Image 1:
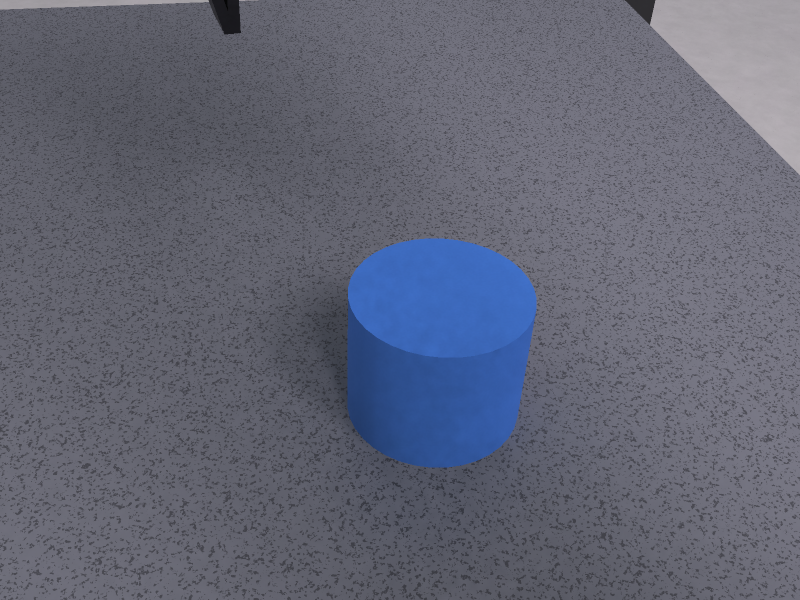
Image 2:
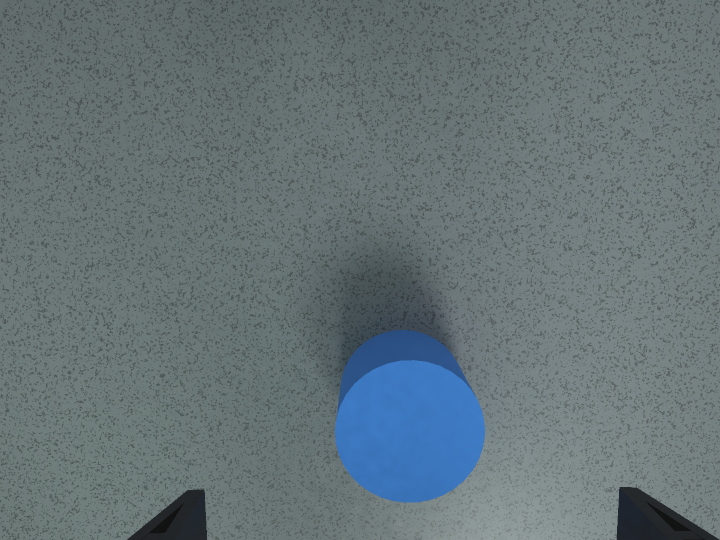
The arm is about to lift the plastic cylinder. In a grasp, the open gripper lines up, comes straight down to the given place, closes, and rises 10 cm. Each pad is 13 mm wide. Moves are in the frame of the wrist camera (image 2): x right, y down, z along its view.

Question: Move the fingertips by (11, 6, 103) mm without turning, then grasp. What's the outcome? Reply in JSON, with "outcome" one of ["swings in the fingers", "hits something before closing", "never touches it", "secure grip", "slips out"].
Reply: {"outcome": "secure grip"}
